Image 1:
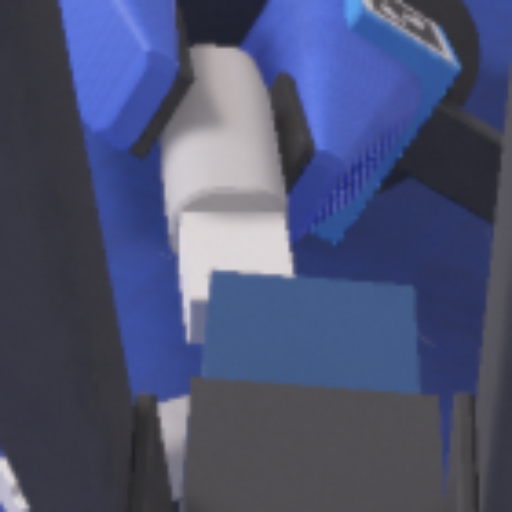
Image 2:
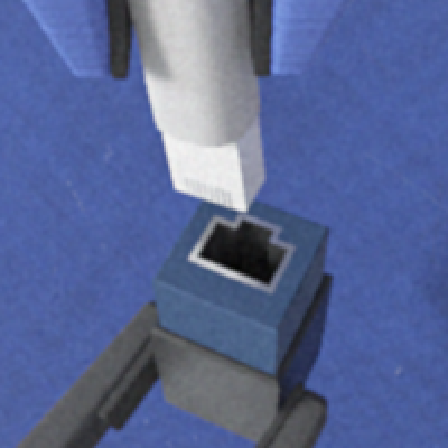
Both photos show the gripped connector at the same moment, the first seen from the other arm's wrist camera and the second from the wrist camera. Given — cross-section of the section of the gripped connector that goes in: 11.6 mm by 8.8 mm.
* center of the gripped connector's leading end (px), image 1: x=242, y=323
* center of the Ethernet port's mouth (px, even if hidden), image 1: x=302, y=344
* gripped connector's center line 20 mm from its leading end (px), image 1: x=226, y=205
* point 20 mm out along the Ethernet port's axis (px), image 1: x=301, y=216
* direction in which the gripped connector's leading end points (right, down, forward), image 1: [0.13, 0.77, -0.63]
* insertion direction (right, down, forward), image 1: [0.02, 0.79, -0.61]
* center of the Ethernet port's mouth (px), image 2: x=242, y=253
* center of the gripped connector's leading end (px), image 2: x=220, y=185
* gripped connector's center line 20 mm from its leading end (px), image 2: x=203, y=87
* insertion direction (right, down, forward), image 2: [0.07, 0.69, 0.72]
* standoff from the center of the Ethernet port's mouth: 8 mm
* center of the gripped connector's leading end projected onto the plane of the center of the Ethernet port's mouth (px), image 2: x=222, y=214
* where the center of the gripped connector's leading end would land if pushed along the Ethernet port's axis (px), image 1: x=241, y=374

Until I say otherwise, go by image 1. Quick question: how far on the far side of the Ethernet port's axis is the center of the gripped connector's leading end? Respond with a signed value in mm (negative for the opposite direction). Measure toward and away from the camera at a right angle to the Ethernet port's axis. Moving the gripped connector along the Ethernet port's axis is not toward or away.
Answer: 5

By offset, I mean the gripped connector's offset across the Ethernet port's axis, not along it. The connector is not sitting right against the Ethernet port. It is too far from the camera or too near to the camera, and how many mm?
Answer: Too far from the camera, by 5 mm.

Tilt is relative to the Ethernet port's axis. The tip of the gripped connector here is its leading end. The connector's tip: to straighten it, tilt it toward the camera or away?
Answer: Away, by 2°.

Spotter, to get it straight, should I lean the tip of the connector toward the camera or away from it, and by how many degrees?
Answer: Away from the camera, 2°

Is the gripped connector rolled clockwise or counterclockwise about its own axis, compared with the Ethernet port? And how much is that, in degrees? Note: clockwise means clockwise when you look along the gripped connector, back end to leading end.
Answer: 0 deg

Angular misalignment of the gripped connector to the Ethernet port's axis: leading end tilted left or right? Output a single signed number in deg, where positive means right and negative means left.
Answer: 6

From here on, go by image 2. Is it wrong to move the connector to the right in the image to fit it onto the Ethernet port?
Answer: No

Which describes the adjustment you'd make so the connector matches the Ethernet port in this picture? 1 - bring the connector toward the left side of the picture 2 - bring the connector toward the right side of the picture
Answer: 2
